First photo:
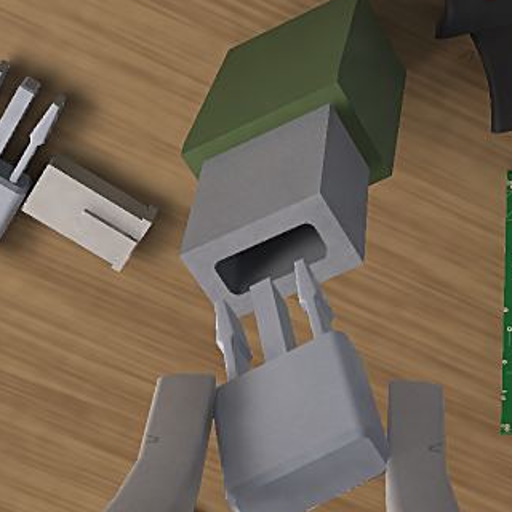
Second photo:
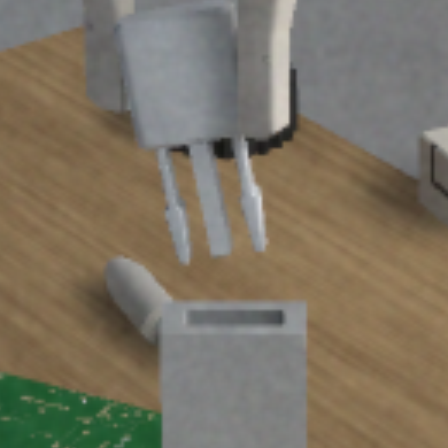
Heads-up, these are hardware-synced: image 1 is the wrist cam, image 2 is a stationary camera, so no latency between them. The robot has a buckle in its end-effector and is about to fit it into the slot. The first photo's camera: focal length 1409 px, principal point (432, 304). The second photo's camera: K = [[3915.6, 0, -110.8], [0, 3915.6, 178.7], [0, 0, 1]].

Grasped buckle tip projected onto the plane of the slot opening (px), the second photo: (224, 321)
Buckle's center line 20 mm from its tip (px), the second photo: (199, 141)
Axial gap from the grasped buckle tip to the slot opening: 12.7 mm
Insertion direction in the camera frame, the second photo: [0.04, 0.93, 0.36]
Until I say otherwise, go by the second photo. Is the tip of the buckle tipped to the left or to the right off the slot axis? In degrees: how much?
11° right
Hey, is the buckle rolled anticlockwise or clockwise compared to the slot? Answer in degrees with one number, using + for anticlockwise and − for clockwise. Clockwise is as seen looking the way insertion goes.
-3
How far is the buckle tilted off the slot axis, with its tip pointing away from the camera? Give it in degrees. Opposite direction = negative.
-5
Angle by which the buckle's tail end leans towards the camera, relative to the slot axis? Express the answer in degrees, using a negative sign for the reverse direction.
-5
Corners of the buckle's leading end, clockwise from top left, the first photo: (214, 302), (303, 257), (320, 285), (232, 329)
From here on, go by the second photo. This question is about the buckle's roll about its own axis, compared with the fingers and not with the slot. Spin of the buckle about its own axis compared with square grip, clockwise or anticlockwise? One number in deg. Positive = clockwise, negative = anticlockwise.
-26
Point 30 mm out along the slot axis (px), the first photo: (252, 377)
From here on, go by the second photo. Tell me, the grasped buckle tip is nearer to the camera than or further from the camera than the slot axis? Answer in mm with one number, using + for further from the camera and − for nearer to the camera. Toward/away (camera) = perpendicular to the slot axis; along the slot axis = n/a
-1.6
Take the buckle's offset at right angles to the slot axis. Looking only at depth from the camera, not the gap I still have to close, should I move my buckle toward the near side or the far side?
Toward the far side.
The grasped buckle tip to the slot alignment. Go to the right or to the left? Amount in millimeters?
1.6 mm right
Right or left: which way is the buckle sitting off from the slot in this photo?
left
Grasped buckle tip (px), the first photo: (267, 293)
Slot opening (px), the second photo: (233, 317)
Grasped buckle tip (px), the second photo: (223, 252)
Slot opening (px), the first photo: (271, 259)
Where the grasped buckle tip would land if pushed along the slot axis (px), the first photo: (275, 247)
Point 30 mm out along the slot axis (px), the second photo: (231, 154)
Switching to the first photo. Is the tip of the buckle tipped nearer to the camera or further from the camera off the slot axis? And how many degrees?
3° further
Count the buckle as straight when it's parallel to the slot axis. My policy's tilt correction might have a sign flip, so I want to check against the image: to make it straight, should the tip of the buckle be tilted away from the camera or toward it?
The tip should be tilted toward the camera.
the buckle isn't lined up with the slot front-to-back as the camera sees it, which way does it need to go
back, away from the camera
